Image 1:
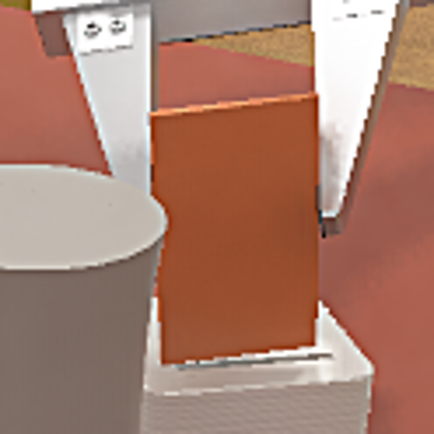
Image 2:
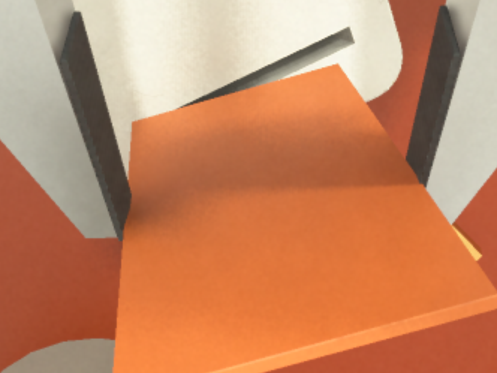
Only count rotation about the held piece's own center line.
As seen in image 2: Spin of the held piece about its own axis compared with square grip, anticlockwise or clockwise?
anticlockwise

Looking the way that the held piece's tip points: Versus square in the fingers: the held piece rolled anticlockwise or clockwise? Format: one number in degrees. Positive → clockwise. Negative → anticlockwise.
-12
